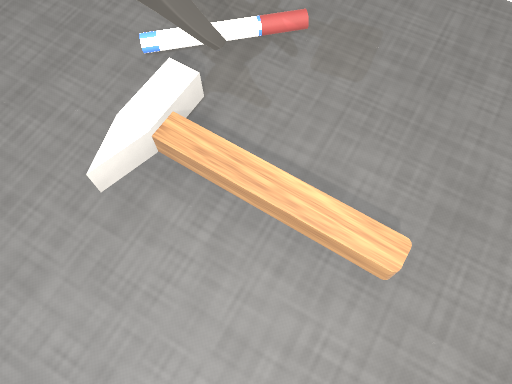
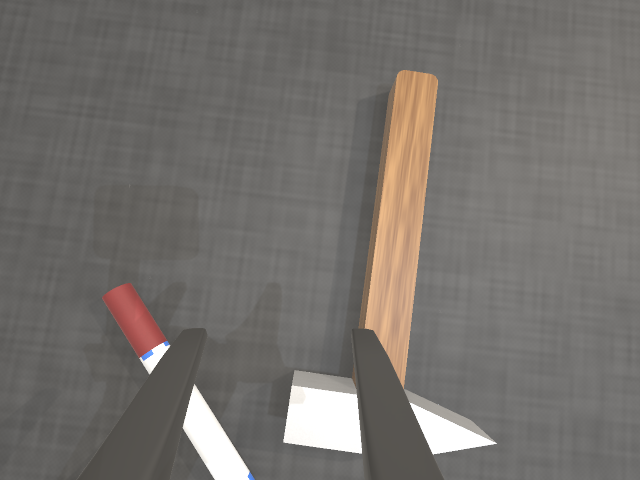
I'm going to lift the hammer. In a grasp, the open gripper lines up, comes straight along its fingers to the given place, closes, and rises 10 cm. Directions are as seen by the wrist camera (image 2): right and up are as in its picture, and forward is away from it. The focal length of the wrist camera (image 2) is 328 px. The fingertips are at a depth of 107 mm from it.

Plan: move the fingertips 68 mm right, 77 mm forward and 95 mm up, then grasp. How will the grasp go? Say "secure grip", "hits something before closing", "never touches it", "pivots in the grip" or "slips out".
never touches it
